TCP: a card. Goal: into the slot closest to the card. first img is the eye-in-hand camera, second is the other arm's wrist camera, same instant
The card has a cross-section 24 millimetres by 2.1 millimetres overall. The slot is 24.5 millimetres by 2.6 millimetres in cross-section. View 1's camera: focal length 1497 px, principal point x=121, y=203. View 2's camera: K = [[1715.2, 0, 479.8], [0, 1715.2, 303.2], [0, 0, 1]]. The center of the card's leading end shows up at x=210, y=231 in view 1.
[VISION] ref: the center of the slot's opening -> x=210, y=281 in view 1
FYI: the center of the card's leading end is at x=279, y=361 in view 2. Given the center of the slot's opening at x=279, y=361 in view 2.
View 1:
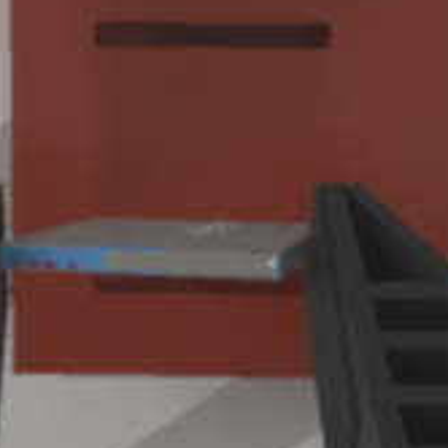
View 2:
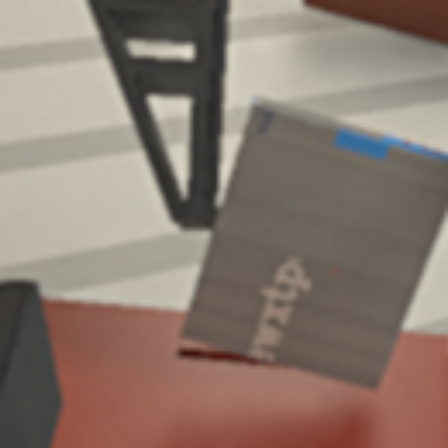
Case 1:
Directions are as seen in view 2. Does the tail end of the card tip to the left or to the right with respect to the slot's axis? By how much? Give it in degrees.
12 degrees right

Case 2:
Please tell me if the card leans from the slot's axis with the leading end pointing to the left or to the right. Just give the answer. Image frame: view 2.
left

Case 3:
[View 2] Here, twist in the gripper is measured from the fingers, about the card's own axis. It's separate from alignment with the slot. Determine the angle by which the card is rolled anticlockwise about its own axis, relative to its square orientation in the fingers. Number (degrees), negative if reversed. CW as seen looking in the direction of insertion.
-1

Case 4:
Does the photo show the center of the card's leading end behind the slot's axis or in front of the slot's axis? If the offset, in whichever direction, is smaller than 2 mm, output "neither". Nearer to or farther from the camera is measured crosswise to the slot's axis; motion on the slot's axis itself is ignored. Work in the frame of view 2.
in front

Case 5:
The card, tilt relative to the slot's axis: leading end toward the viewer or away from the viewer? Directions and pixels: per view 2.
away

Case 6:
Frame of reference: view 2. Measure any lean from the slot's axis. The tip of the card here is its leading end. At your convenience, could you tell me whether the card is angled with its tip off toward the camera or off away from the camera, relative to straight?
Away
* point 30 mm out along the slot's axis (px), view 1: x=215, y=344
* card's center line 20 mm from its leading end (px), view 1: x=166, y=248
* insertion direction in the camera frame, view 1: [0.04, -0.13, 0.99]
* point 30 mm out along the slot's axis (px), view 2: x=298, y=136
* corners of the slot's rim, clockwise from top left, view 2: x=179, y=346, x=379, y=365, x=379, y=376, x=176, y=357
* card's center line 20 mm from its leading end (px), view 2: x=329, y=221
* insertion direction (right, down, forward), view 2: [-0.13, 0.87, 0.48]
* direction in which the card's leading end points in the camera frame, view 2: [-0.34, 0.79, 0.51]
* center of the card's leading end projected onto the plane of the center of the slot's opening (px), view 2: x=277, y=387
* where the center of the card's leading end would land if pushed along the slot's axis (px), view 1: x=209, y=226

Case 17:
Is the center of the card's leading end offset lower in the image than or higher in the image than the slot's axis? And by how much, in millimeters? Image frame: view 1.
5.9 mm higher
